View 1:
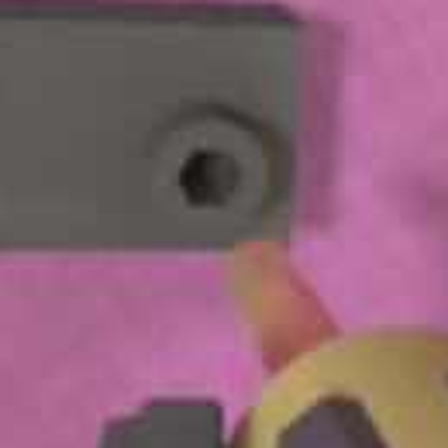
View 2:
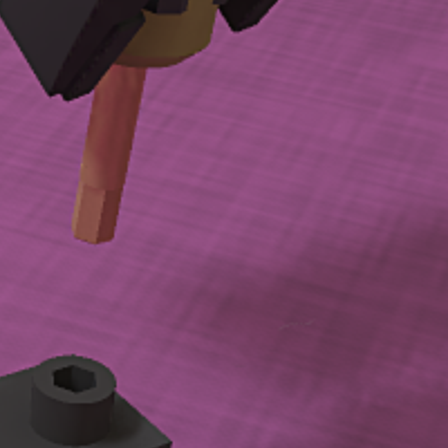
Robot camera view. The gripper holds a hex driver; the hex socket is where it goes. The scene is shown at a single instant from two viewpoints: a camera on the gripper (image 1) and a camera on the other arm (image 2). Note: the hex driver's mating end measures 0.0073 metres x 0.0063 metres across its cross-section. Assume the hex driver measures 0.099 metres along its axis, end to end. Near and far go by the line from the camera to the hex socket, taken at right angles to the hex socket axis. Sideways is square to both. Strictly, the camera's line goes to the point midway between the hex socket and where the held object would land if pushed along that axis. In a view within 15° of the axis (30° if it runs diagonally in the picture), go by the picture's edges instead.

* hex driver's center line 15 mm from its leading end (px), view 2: (107, 150)
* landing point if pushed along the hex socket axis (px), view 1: (215, 173)
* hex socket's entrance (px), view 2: (74, 379)
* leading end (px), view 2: (91, 235)
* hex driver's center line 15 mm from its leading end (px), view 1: (299, 343)
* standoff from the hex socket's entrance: 27.3 mm
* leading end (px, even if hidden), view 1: (256, 269)
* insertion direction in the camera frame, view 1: [-0.13, -0.18, 0.98]
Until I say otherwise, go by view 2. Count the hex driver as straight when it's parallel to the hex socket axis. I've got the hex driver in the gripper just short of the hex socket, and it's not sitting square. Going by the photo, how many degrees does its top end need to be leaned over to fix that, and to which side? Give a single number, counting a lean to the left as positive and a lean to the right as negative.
4°
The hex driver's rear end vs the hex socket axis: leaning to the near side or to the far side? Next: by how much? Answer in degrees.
2° to the far side
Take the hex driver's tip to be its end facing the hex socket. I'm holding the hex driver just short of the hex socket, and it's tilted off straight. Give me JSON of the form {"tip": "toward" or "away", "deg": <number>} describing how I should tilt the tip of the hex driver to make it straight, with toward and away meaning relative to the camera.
{"tip": "away", "deg": 2}
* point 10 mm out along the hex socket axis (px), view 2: (80, 329)
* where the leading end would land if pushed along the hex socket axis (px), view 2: (75, 376)
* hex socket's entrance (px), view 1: (210, 178)
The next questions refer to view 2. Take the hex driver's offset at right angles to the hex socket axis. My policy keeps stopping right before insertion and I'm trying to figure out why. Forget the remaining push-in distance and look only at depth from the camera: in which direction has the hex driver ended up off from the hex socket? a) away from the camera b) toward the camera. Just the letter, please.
a
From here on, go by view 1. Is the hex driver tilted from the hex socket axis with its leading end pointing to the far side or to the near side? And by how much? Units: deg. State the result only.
2° to the near side
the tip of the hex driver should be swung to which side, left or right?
right
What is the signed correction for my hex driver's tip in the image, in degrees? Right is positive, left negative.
3°
